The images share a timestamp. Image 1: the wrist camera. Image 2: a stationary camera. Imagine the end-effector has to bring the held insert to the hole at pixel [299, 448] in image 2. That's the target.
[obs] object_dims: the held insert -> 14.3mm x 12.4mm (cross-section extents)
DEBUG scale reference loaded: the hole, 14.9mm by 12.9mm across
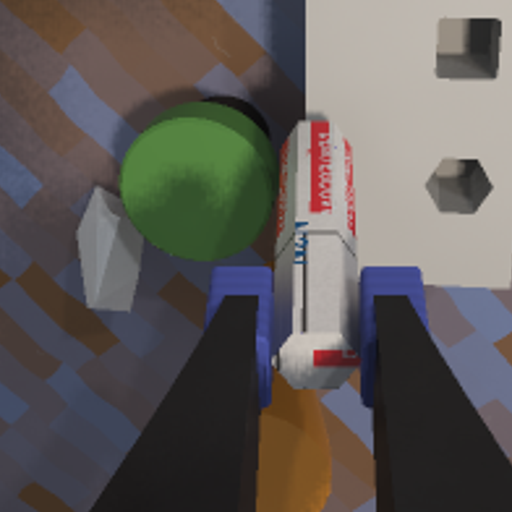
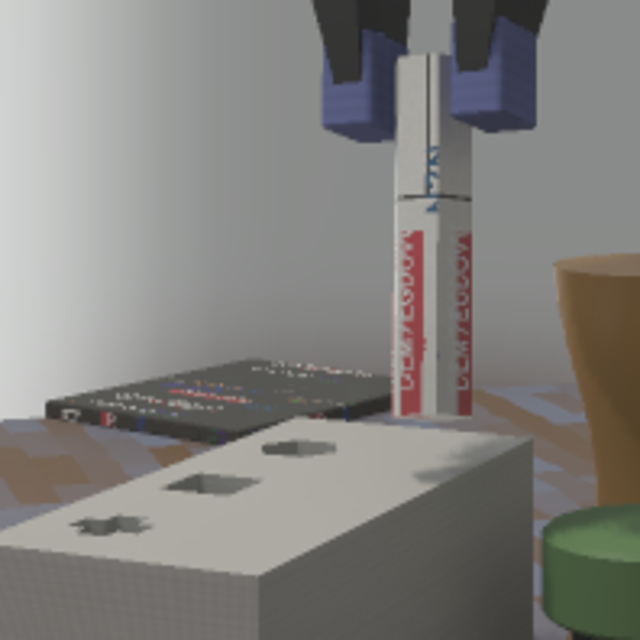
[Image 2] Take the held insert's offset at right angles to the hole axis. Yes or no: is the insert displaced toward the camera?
Yes
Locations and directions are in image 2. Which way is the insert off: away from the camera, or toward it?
toward
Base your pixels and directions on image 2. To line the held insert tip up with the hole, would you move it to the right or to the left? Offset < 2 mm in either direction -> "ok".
Left
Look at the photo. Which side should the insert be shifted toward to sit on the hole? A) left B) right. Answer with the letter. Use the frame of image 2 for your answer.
A
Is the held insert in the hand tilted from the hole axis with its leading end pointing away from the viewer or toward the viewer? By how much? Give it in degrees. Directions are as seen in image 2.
15 deg toward
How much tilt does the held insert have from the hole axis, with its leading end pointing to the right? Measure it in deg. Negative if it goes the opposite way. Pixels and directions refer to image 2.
-1
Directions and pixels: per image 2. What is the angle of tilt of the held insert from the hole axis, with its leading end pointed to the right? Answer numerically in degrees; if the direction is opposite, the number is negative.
-1
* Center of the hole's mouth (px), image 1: (458, 186)
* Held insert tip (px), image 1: (316, 146)
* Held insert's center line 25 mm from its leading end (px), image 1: (316, 223)
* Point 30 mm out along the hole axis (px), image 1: (465, 248)
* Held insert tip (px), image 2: (432, 417)
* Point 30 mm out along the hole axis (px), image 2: (298, 273)
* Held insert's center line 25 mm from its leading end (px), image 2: (432, 263)
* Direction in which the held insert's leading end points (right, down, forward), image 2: [-0.01, 0.97, -0.24]
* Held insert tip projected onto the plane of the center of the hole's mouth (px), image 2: (432, 477)
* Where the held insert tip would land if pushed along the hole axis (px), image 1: (320, 131)
